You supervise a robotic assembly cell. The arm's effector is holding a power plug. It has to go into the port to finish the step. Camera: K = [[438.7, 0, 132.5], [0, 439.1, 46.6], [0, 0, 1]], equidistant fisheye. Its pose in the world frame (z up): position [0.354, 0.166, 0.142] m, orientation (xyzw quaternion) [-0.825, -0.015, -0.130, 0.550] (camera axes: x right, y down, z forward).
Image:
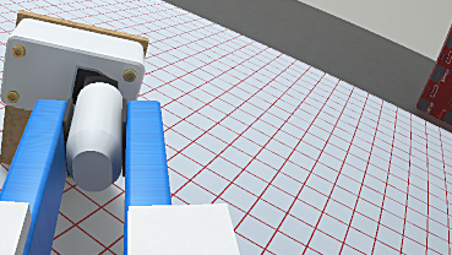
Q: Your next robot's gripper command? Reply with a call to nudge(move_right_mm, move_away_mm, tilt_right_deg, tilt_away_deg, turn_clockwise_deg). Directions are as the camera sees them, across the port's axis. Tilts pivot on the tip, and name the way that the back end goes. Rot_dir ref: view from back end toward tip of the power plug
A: nudge(-5.1, -1.0, 1, 1, 13)
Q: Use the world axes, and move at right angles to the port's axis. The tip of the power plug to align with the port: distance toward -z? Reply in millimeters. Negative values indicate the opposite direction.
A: -0.6
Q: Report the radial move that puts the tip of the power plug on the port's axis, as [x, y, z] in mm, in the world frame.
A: [-5.1, 0.6, 0.6]
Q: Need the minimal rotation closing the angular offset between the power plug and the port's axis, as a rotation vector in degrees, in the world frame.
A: [0, 0, 1]
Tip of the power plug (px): (102, 93)
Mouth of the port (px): (89, 89)
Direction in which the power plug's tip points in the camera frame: [0.00, -0.36, 0.93]
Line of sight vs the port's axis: 28°
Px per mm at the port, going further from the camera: 2.3
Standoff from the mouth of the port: 0.3 mm
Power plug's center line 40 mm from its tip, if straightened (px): (96, 154)
